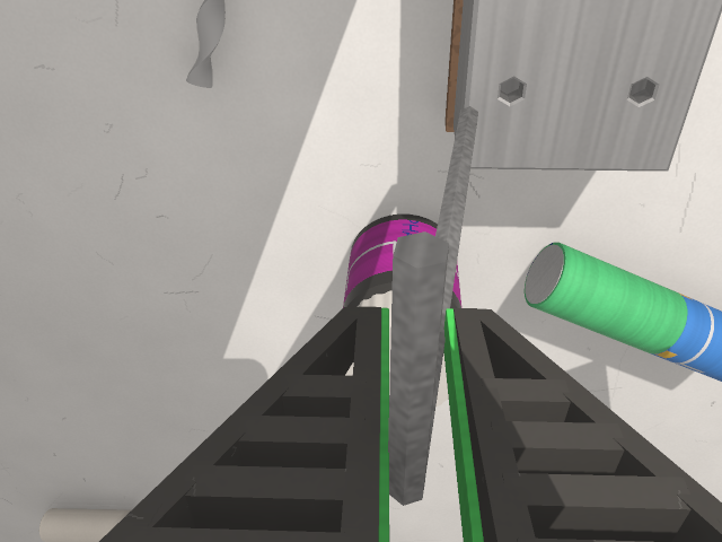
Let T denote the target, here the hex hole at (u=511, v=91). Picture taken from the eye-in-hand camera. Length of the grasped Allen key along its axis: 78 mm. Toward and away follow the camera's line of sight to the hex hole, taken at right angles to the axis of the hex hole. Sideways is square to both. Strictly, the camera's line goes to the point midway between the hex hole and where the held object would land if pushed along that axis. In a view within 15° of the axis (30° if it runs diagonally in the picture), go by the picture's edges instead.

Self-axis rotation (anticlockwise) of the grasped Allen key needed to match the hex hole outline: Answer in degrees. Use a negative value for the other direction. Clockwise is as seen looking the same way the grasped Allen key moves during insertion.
1
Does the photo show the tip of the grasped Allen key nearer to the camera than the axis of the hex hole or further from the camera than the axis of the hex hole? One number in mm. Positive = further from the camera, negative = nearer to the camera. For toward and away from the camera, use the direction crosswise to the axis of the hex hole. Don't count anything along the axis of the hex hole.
1.7
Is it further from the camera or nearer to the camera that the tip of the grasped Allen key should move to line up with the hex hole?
Nearer
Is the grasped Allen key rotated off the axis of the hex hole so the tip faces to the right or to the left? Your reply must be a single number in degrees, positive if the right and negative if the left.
9
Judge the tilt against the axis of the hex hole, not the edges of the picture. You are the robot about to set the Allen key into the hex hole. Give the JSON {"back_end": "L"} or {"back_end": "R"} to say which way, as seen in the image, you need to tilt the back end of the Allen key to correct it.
{"back_end": "R"}
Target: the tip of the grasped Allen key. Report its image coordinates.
[469, 115]
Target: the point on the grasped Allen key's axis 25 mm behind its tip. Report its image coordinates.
[457, 185]
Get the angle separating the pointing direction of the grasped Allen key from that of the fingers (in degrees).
10
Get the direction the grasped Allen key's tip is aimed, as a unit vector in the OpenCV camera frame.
[0.21, -0.63, 0.75]
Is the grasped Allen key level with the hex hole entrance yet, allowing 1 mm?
Yes
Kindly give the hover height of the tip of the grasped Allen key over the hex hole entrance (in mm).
0.4
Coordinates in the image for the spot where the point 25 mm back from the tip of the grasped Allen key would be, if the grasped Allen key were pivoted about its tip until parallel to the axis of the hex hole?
[481, 182]
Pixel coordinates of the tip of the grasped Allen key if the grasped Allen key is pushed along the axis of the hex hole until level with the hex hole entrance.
[468, 114]
